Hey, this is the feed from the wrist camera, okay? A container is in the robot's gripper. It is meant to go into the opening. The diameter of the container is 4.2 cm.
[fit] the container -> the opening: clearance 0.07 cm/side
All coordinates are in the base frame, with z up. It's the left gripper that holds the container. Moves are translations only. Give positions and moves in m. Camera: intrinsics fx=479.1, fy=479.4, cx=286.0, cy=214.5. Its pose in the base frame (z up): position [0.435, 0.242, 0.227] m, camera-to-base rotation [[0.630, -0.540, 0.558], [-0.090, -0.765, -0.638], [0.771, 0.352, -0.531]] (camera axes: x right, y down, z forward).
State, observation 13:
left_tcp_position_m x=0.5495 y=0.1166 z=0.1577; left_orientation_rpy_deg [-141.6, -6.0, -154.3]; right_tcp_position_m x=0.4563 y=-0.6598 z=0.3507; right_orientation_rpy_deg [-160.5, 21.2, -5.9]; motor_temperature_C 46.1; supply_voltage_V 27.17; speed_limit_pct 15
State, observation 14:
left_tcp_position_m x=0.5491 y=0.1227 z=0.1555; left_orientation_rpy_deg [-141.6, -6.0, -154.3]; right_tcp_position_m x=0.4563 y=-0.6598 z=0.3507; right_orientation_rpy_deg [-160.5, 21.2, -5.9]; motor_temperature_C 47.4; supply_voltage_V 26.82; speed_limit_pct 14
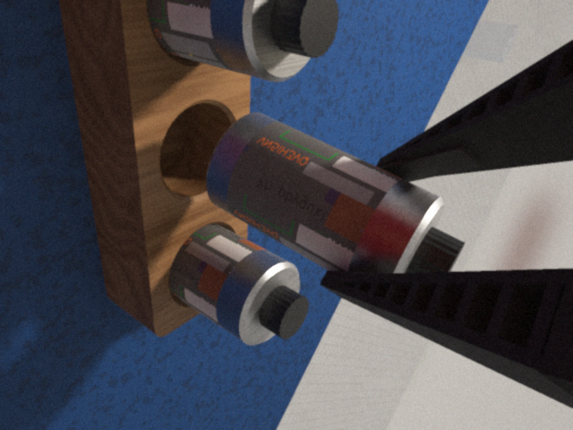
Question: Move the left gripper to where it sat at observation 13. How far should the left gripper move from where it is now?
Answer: x=0.0004 y=-0.0061 z=0.0022
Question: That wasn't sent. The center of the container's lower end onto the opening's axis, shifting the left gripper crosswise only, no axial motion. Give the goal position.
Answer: x=0.5500 y=0.1175 z=0.1555
